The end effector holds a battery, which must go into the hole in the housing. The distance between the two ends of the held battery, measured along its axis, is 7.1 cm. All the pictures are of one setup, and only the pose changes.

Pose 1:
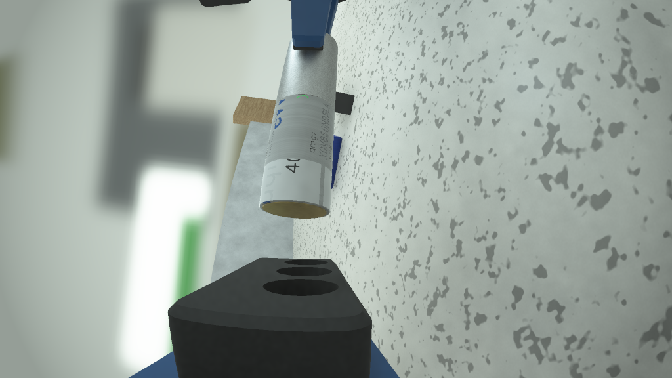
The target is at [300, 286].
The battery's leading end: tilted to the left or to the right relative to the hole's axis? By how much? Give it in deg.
4° left
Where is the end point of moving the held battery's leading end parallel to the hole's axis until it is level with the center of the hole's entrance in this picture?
[294, 286]

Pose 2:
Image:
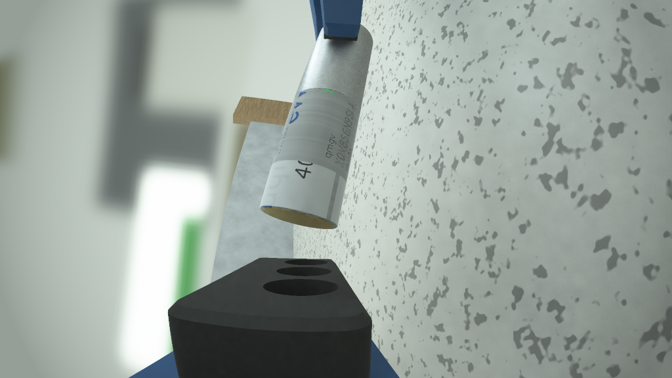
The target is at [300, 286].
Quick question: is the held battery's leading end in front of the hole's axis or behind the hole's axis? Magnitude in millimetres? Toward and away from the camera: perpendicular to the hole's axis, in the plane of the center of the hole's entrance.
8.1 mm in front
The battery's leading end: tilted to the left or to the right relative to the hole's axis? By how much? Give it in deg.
12° left
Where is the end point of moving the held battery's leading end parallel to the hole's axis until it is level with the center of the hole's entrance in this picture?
[298, 292]

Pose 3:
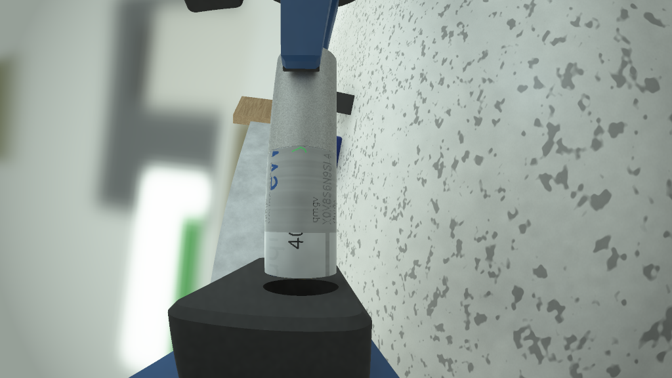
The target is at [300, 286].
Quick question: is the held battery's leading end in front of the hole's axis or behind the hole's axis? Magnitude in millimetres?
0.0 mm
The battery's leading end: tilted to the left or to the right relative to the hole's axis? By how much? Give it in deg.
0°
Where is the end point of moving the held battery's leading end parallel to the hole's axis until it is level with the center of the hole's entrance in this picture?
[300, 286]

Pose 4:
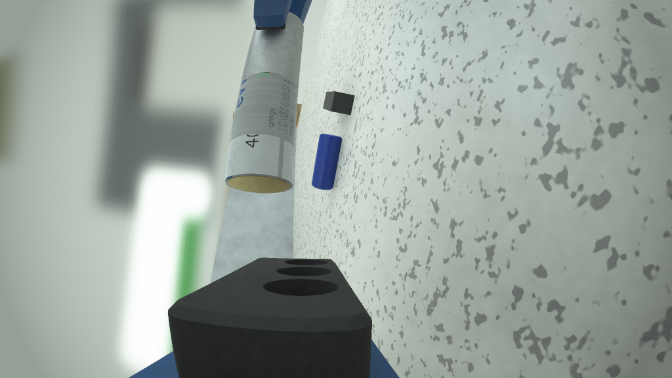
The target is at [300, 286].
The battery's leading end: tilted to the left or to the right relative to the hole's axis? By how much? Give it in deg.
1° left
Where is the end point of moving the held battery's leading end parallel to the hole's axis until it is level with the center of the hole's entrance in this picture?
[257, 284]

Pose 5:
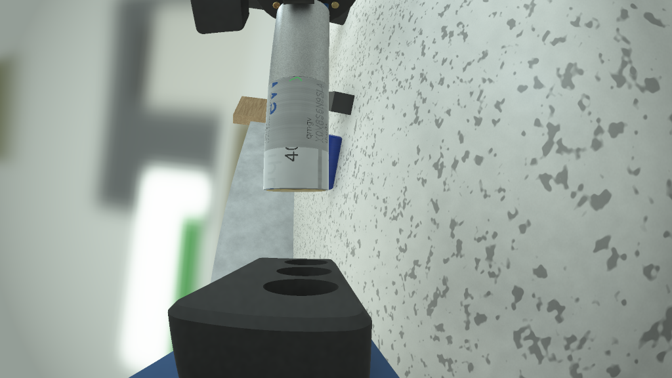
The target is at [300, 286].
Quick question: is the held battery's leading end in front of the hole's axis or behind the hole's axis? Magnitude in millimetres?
6.2 mm behind
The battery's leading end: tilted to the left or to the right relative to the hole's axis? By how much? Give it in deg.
1° right
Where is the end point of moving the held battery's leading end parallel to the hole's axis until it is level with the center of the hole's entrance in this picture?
[295, 281]

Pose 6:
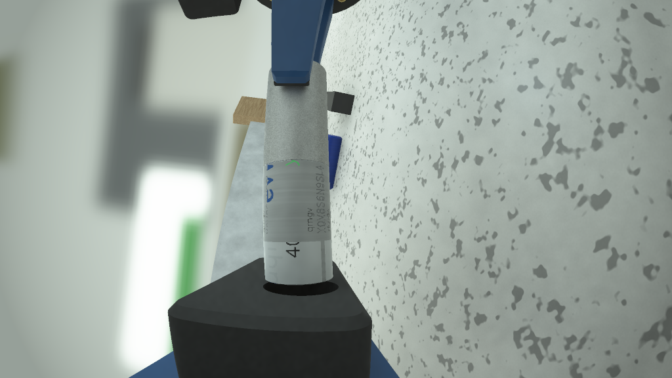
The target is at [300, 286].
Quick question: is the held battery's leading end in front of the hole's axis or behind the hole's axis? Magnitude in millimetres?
4.2 mm behind
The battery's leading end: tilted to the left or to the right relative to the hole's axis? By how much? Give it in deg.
2° right
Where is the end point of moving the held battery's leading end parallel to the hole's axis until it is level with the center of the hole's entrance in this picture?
[299, 283]

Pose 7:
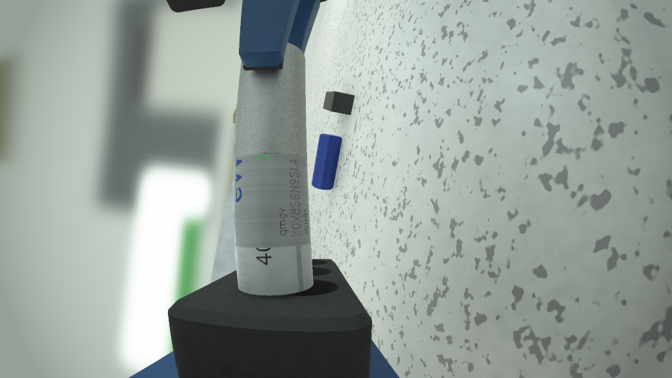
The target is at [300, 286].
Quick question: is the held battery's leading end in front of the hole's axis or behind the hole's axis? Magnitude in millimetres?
3.8 mm in front
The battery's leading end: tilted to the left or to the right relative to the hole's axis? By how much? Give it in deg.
3° right
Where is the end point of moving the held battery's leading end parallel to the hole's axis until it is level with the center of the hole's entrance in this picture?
[276, 289]

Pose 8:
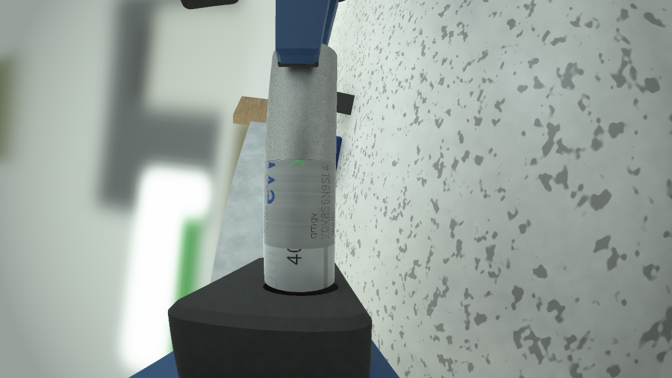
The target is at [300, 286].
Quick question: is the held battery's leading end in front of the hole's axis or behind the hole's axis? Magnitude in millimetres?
1.8 mm behind
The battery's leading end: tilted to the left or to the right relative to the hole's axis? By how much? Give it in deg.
0°
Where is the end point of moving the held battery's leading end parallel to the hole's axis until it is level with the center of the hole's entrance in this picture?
[299, 284]
